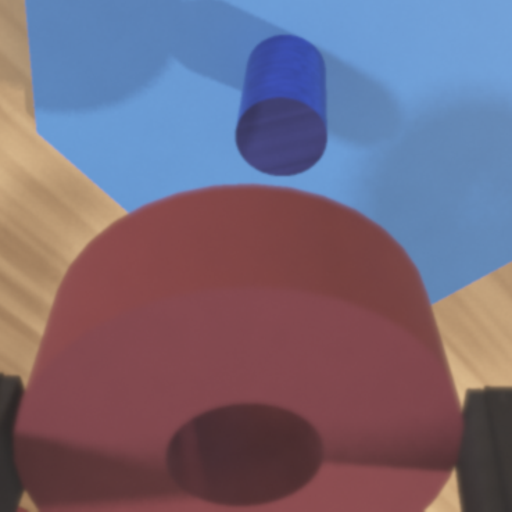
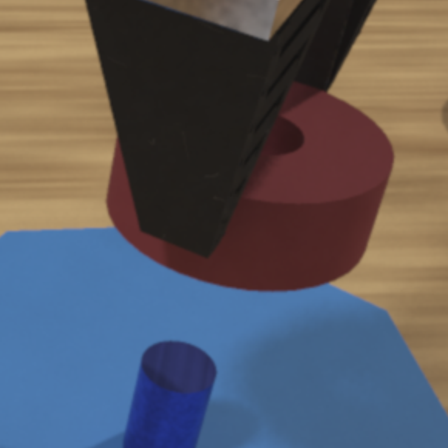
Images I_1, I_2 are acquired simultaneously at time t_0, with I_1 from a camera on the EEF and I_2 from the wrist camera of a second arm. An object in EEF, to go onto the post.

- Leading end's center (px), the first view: (245, 339)
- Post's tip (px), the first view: (281, 138)
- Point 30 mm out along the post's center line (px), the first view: (272, 264)
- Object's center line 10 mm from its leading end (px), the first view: (245, 407)
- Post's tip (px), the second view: (178, 366)
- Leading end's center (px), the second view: (234, 216)
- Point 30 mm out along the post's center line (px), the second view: (210, 243)
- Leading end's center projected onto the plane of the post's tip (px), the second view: (190, 382)
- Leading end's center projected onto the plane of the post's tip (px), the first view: (264, 157)
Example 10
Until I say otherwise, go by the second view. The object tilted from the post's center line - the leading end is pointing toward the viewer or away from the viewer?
Toward
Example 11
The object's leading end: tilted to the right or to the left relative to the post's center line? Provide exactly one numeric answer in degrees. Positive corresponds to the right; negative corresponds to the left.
1
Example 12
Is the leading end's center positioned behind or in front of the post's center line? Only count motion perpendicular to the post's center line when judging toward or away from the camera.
In front
